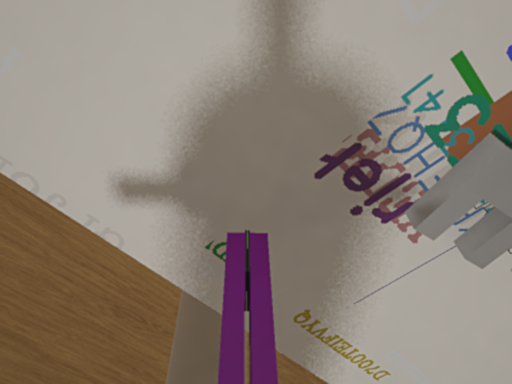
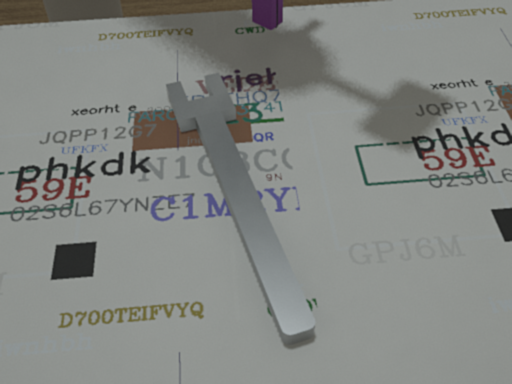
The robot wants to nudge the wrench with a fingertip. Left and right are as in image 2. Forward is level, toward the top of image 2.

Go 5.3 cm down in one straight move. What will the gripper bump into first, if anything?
The table
